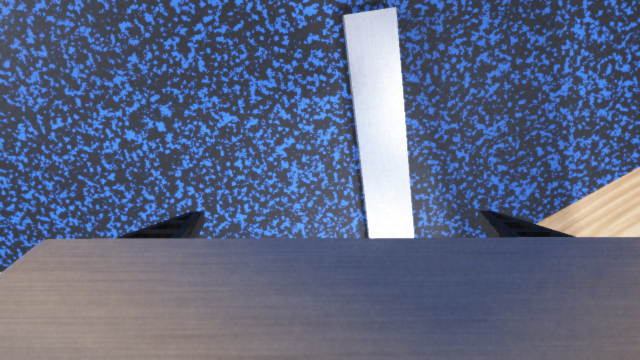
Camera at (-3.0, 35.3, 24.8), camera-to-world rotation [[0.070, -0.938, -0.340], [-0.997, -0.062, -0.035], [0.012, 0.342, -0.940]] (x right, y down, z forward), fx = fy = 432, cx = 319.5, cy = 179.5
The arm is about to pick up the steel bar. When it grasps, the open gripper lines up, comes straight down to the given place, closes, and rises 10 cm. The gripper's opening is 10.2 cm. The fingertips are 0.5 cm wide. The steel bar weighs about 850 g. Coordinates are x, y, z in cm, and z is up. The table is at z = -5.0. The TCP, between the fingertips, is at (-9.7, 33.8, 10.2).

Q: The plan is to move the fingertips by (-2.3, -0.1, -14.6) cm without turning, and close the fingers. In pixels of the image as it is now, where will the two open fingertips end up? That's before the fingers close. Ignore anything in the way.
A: (255, 159) and (399, 159)

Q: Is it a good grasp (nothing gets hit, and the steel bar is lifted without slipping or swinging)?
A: No.
